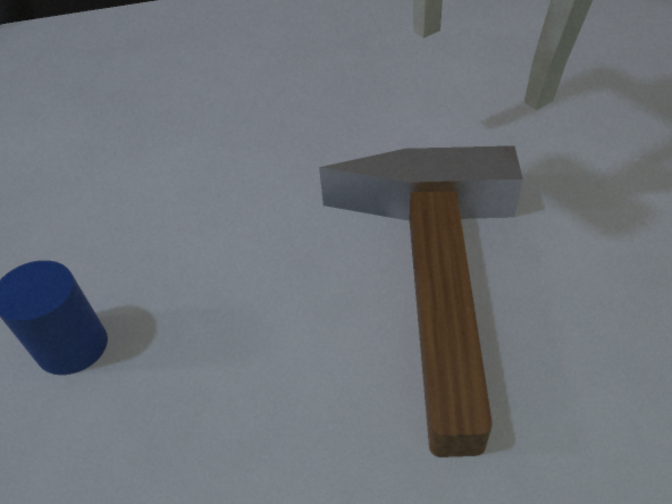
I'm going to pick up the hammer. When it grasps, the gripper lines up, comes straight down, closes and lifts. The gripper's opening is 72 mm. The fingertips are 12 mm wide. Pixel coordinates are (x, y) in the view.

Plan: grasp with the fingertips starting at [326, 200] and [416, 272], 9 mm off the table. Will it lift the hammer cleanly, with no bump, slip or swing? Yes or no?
No
